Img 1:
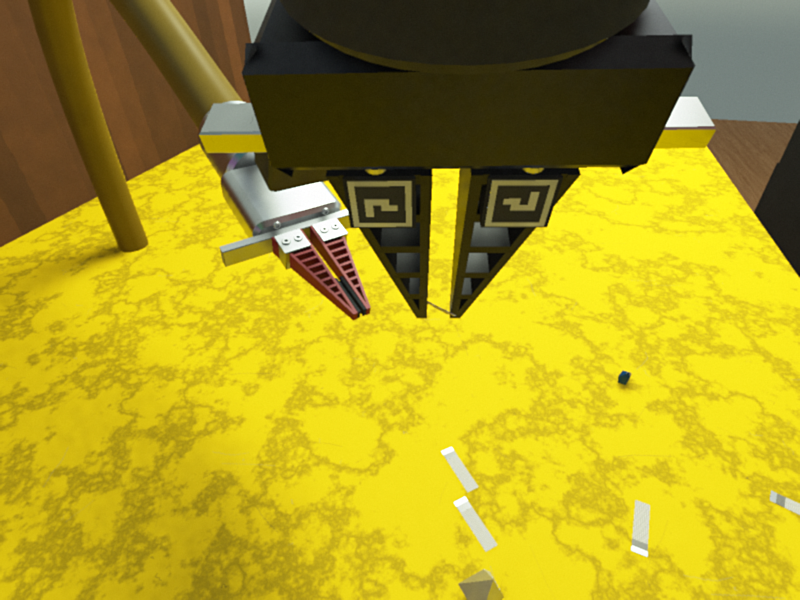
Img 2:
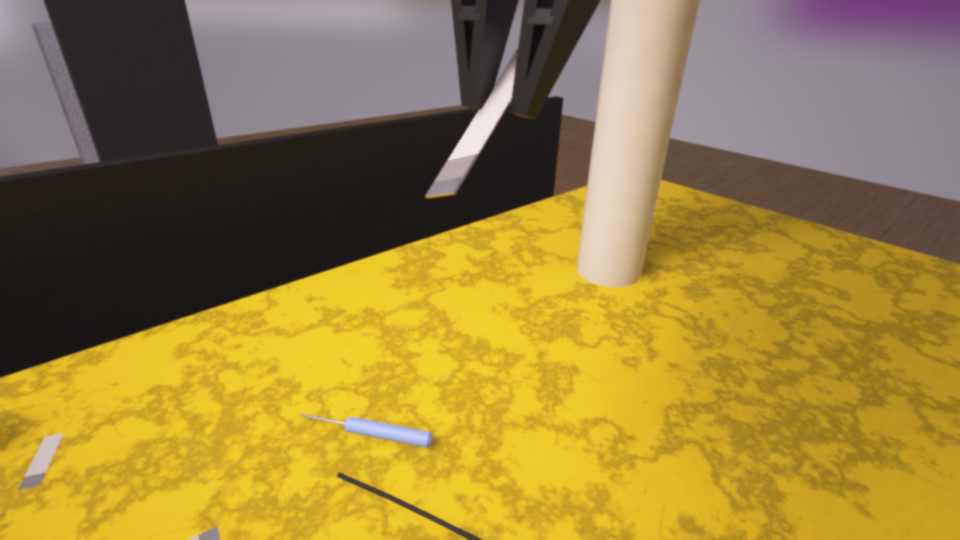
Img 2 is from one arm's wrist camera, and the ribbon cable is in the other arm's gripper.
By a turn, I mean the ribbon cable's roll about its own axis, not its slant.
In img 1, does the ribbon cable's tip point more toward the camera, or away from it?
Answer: away

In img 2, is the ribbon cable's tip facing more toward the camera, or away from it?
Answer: toward

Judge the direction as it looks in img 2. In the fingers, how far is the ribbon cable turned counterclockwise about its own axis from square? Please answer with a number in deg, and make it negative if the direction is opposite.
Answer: 27

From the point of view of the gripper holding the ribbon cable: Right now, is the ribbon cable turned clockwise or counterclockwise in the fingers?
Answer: clockwise

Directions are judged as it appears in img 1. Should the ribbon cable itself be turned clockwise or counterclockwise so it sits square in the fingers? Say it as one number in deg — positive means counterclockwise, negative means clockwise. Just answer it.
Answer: 27

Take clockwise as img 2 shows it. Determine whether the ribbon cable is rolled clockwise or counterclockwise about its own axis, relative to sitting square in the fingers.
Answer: counterclockwise
